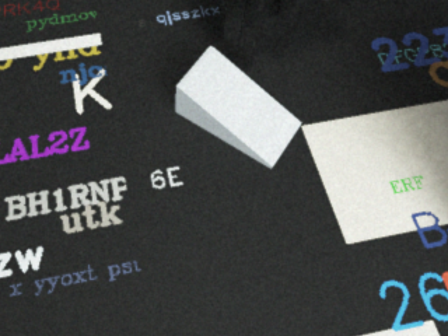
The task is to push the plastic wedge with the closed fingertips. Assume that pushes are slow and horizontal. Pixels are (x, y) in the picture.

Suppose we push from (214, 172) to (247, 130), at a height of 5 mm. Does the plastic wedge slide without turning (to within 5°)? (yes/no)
no
